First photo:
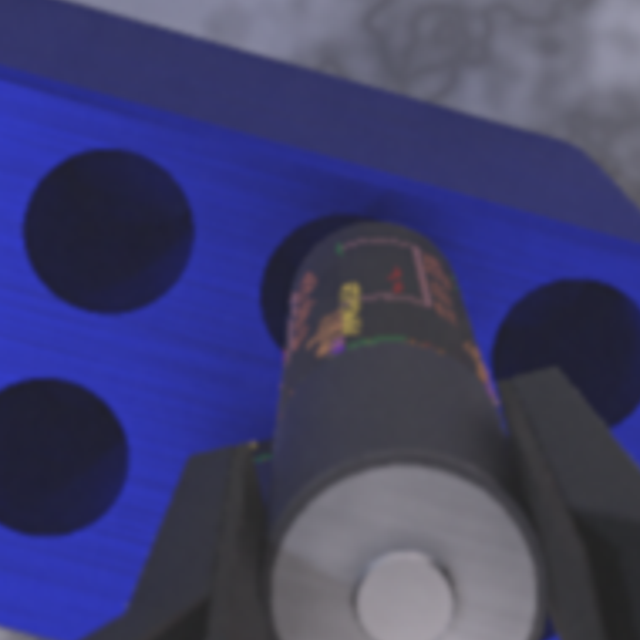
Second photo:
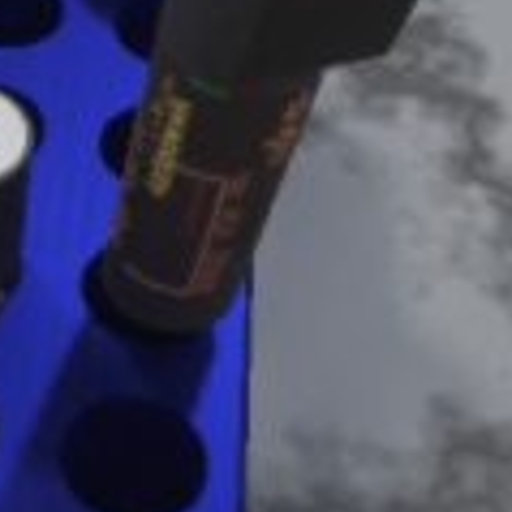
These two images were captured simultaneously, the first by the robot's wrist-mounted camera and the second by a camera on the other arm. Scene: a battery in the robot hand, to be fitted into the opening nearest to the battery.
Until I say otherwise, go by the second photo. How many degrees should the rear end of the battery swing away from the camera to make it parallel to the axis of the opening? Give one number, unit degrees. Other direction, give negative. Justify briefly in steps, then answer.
Tip at (169, 279)
30 mm back along its center line: (214, 132)
If it were straight, that would be at (207, 138)
The difference has a component of 7.8 px further from the camera
At about 5.42 px/mm, that's 7.8 / 5.42 = 1.4 mm
Its rear end leans asin(1.4 / 30) = 3° that way, so its tip points nearer to the camera
Answer: -3
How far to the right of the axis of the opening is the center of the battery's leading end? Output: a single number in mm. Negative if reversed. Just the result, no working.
2.6
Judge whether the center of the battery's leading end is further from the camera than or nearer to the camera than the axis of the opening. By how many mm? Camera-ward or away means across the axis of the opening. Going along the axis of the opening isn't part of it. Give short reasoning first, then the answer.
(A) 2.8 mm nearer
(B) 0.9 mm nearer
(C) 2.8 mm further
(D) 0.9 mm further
The second photo: tip at (169, 279), opening at (148, 290)
The first photo: tip at (375, 305), opening at (344, 296)
Let g be the gap along the axis, d the offset away from the second photo's camera, and s the offset to the right in the second photo
s ≈ 2.6 mm
In the second photo it looks 2.3 mm out along the axis: 0.62 g + 0.78 d - 0.01 s = 2.3
In the first photo it looks 1.5 mm out along the axis: 0.32 g - 0.48 d - 0.82 s = 1.5
Solving: g = 7.2 mm, d = -2.8 mm
Answer: A
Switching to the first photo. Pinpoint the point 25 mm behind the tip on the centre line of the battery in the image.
(382, 375)
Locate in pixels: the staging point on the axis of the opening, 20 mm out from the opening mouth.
(350, 354)
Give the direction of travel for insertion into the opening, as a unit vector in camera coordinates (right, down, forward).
[-0.03, -0.11, 0.99]
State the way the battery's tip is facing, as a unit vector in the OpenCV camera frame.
[0.00, -0.07, 1.00]
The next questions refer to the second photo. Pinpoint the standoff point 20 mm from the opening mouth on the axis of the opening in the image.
(169, 206)
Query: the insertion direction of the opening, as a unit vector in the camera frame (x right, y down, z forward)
[-0.02, 0.55, 0.83]
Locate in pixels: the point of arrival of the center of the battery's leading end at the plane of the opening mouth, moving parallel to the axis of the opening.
(161, 307)
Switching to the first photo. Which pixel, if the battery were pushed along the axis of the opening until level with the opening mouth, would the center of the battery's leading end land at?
(372, 286)
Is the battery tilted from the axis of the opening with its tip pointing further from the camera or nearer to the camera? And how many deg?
further, 3 deg
